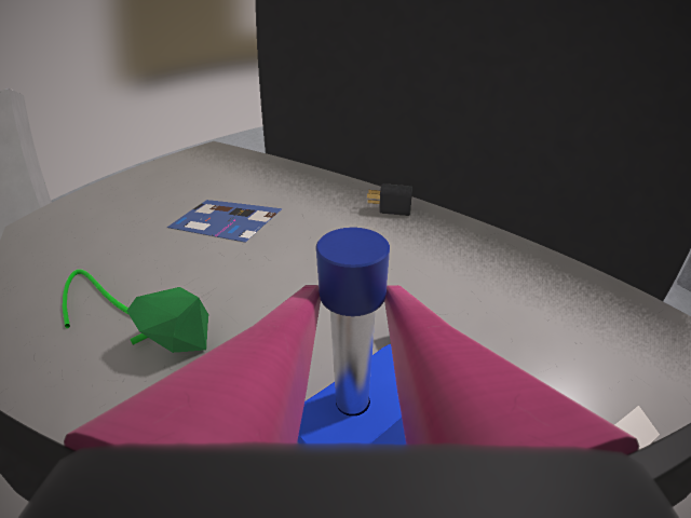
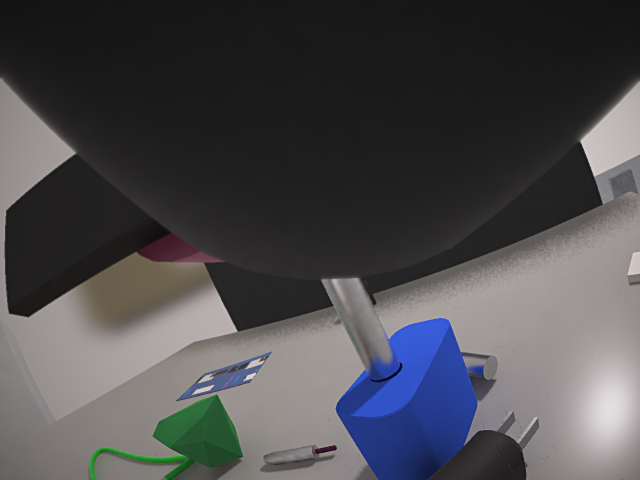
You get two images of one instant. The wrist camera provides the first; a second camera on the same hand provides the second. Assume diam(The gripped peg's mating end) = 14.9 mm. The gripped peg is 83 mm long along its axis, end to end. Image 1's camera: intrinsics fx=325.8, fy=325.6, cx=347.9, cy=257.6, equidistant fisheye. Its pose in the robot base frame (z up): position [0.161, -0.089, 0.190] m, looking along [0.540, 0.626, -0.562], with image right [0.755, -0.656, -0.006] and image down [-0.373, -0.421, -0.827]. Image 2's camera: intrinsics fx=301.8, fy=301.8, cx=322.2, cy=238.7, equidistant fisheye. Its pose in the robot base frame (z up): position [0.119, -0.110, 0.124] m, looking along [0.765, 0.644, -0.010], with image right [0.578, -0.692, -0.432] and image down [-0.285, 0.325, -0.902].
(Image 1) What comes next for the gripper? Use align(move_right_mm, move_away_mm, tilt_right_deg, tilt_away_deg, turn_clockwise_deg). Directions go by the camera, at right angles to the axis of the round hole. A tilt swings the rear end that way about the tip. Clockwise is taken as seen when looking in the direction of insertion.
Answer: align(0.3, -0.2, 0, 0, 0)
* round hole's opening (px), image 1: [352, 401]
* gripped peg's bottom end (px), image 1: [352, 399]
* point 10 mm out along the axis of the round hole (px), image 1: [353, 390]
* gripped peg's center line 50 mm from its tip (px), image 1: [352, 325]
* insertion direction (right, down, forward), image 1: [0.01, 0.83, 0.56]
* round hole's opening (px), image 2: [386, 371]
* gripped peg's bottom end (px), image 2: [384, 369]
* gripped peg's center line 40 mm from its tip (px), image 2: [347, 292]
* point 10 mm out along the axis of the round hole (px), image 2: [377, 353]
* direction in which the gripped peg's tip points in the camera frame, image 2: [0.43, 0.90, 0.01]
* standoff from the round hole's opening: 1 mm
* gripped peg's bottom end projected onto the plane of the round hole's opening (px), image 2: [385, 371]
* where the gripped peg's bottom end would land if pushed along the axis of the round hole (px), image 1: [352, 401]
